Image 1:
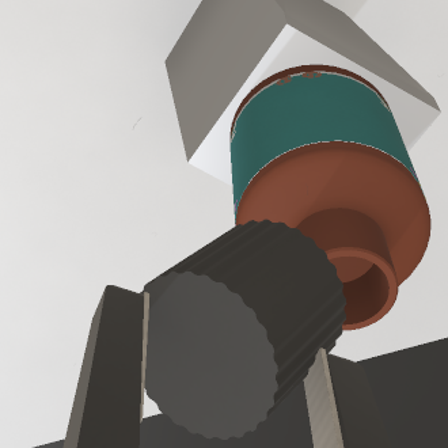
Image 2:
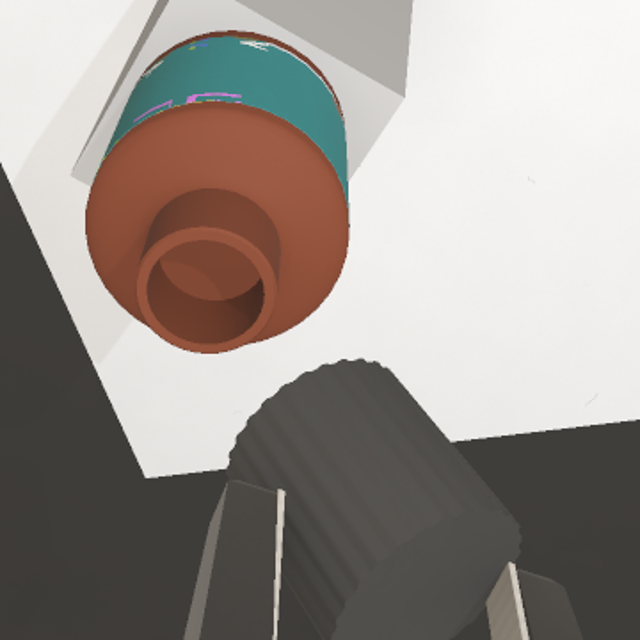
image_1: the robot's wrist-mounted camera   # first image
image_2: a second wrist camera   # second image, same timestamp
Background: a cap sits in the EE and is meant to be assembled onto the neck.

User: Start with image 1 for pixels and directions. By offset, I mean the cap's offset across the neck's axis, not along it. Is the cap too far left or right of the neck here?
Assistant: left
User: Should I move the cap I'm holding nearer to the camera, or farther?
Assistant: I should move it farther.
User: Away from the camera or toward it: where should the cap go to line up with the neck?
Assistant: Away from it
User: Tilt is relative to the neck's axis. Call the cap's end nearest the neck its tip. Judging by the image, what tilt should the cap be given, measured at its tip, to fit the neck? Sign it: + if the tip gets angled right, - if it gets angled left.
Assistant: -27°
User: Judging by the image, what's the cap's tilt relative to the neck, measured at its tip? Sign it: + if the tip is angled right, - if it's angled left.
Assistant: 27°
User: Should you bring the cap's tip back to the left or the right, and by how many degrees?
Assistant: The left, 27°
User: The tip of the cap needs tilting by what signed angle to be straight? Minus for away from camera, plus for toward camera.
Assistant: +20°
